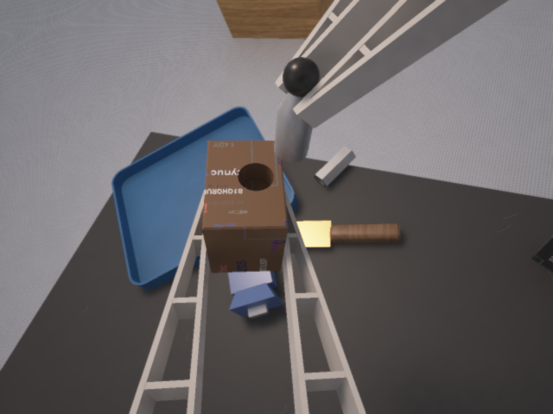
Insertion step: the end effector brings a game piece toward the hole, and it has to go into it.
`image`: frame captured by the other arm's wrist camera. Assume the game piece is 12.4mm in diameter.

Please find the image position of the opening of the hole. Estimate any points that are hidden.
[255, 176]

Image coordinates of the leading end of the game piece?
[290, 150]

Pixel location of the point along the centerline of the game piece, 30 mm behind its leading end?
[300, 79]

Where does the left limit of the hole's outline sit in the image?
[237, 175]

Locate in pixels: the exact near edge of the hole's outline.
[254, 190]

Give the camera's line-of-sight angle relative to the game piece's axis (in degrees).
44 deg

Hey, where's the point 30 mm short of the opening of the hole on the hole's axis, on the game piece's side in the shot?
[257, 114]

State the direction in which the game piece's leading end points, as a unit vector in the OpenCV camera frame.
[-0.06, 0.57, 0.82]

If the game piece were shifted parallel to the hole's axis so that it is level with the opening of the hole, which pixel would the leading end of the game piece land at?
[288, 166]

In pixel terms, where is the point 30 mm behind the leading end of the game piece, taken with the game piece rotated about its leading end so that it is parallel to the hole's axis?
[300, 79]

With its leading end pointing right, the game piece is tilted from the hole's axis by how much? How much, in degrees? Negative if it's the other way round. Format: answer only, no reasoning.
0

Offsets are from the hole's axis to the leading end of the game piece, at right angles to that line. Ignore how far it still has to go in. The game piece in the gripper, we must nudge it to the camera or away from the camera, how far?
To the camera, 6.3 mm.

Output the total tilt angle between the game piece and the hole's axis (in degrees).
0 deg
